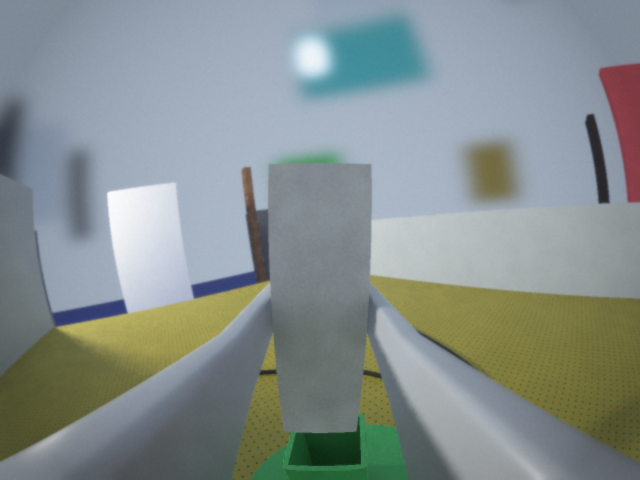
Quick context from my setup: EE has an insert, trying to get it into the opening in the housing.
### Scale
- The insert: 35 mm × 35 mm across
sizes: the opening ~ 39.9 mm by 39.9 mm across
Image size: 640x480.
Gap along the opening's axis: 28.9 mm
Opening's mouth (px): (326, 440)
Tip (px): (320, 409)
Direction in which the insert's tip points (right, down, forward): [0.00, 0.99, 0.12]

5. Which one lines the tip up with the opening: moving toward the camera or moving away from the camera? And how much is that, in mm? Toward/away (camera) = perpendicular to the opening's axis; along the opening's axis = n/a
Away, 0.1 mm

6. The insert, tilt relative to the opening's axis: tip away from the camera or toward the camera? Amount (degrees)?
Away, 3°

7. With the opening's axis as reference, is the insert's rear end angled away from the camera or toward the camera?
Toward

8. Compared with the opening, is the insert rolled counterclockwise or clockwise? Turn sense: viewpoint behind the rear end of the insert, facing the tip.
Counterclockwise
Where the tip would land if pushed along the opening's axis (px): (326, 440)
